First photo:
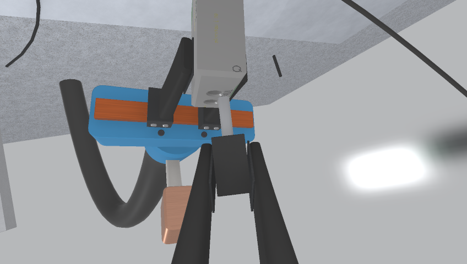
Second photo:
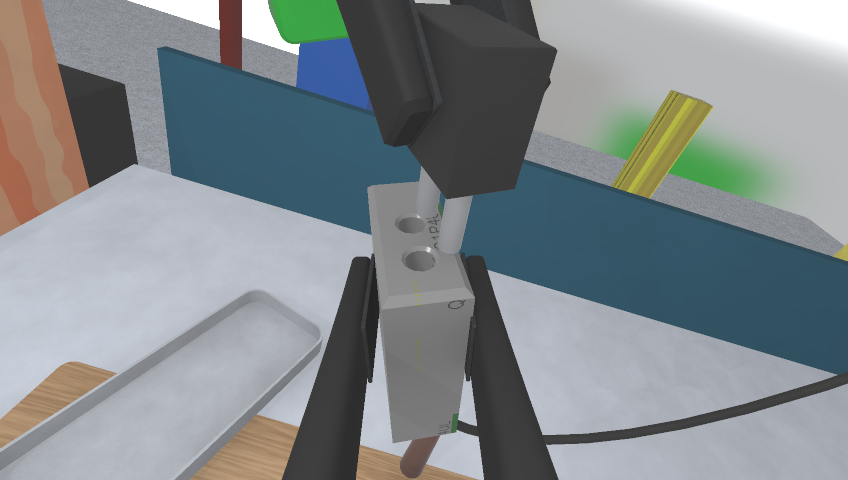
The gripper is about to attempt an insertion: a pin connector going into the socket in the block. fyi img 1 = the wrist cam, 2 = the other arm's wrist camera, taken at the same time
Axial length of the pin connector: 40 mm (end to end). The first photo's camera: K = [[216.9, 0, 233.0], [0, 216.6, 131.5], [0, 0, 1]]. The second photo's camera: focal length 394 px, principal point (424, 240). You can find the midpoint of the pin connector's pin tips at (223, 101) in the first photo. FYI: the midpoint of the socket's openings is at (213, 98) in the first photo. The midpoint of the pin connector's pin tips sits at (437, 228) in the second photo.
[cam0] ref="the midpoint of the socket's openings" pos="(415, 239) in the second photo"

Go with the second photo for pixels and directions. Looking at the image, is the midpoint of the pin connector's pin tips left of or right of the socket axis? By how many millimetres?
4.5 mm right
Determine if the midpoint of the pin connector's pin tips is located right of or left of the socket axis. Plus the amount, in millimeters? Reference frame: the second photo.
4.5 mm right
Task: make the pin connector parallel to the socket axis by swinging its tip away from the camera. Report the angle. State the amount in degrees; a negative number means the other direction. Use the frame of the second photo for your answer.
-1
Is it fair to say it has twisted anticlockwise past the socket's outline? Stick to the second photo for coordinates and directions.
Yes
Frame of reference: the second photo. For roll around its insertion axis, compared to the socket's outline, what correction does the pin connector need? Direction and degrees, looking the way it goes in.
Clockwise 13°
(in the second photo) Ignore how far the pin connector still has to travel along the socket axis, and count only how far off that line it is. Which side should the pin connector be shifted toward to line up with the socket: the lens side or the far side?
the lens side
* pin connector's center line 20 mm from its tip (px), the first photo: (228, 145)
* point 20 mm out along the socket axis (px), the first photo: (213, 141)
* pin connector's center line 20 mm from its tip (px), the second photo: (451, 142)
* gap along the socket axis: 1.7 mm
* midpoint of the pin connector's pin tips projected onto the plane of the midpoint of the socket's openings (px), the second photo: (436, 234)
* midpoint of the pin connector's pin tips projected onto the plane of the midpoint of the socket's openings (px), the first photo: (223, 97)
